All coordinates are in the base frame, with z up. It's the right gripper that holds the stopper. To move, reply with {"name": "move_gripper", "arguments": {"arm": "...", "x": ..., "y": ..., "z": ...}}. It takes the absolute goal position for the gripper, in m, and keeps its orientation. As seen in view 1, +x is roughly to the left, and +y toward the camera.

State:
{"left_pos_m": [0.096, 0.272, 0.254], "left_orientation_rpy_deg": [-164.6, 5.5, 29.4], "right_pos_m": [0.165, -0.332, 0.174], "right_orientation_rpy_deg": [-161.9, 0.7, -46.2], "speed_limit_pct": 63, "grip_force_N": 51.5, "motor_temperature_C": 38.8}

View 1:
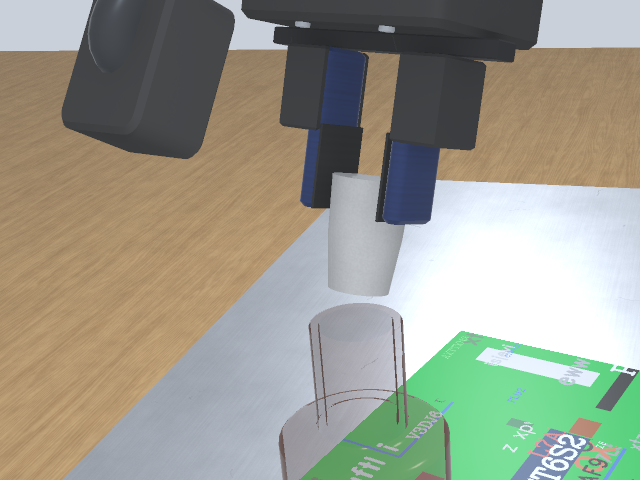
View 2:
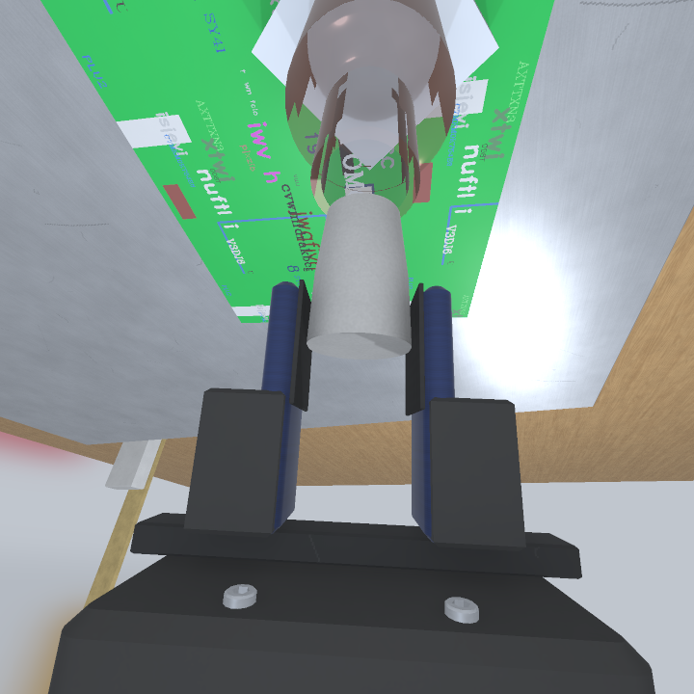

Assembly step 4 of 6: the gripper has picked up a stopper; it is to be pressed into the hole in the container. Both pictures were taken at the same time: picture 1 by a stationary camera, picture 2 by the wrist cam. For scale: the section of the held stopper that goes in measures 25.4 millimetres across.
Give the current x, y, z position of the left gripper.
[0.096, 0.272, 0.254]
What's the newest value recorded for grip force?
51.5 N
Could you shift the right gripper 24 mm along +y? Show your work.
Now at [0.165, -0.332, 0.174]
Move by [0.000, 0.024, 0.000]
x: 0.165 + 0.000 = 0.165
y: -0.332 + 0.024 = -0.308
z: 0.174 + 0.000 = 0.174
=> {"name": "move_gripper", "arguments": {"arm": "right", "x": 0.165, "y": -0.308, "z": 0.174}}
